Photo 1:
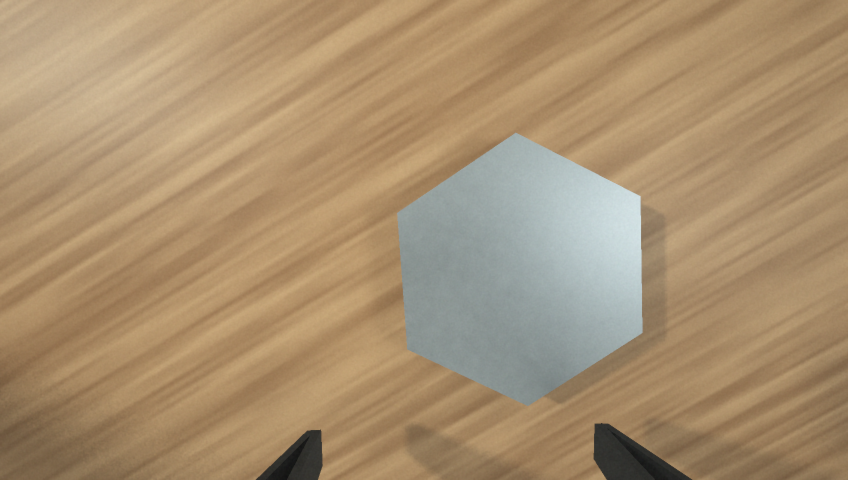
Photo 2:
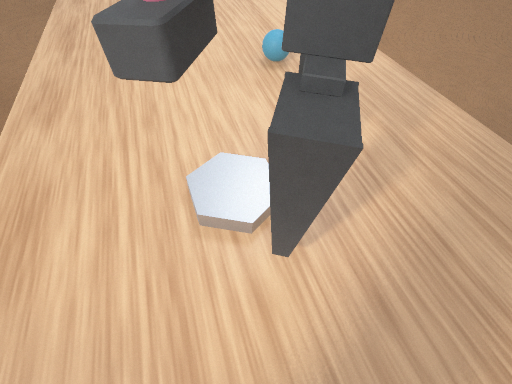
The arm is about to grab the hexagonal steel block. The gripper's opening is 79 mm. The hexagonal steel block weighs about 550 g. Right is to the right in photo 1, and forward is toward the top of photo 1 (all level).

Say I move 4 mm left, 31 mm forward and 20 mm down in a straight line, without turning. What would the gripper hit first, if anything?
The hexagonal steel block
